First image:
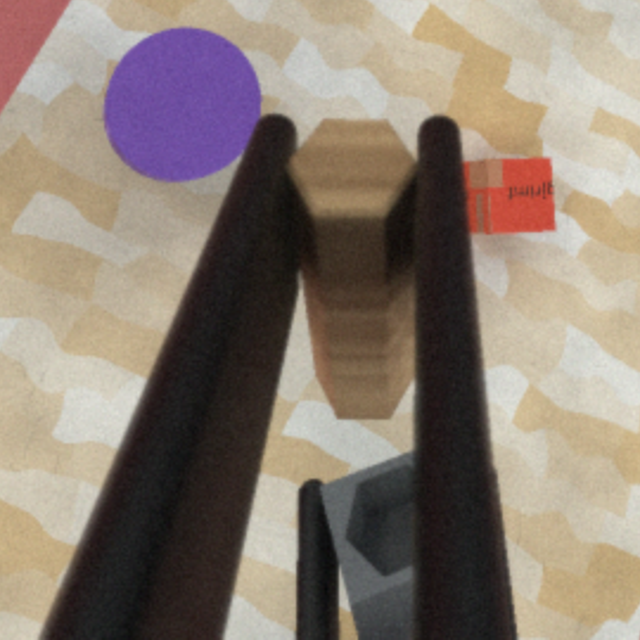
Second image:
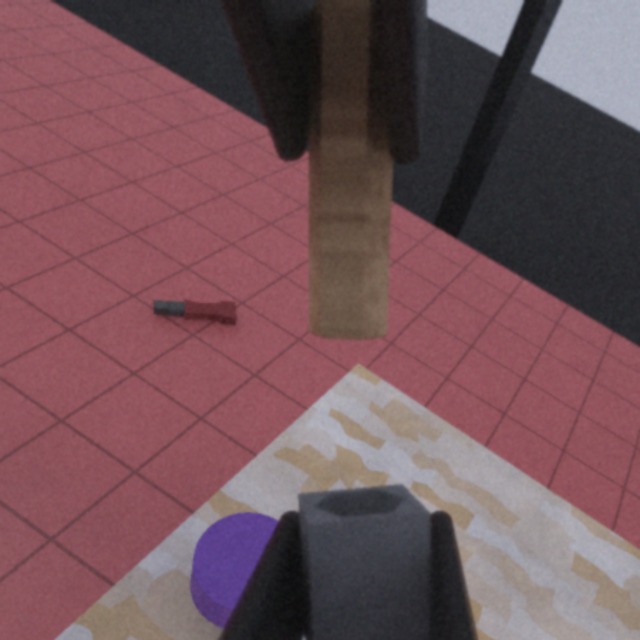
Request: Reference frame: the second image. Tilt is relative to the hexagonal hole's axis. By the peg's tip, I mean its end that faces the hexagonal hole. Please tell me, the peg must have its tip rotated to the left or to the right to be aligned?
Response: To the right.

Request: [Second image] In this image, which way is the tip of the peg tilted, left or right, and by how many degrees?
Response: Left, 3 degrees

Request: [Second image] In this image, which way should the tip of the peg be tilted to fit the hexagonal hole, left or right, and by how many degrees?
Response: Right, 3 degrees

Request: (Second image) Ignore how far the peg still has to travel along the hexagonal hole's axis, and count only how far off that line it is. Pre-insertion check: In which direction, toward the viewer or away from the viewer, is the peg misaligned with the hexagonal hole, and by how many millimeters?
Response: Away from the viewer, 6.6 mm

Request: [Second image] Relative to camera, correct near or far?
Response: Near

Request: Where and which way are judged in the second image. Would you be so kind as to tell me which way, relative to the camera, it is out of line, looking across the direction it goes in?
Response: Away from the camera

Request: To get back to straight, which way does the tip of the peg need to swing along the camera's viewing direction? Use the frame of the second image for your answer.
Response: Toward the camera

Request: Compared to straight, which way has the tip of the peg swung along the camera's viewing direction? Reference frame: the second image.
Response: Away from the camera

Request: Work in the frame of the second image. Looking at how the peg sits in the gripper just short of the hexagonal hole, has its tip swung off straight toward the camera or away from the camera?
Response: Its tip has swung 6° away from the camera.

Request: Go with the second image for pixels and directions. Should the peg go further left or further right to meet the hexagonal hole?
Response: right
